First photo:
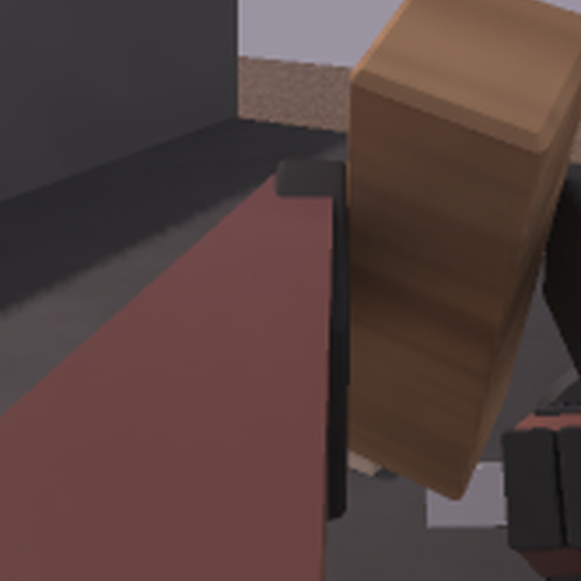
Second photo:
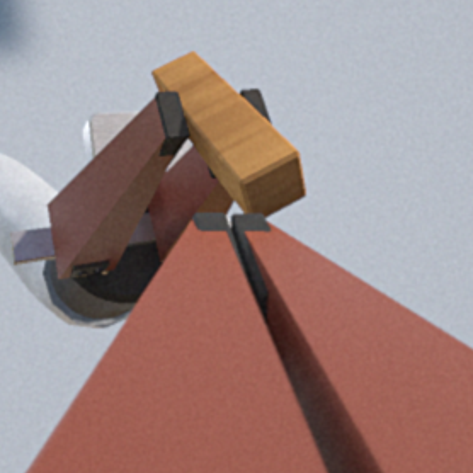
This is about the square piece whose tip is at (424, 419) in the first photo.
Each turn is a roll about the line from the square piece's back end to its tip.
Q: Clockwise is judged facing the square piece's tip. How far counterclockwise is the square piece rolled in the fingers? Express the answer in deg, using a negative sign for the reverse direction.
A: 27
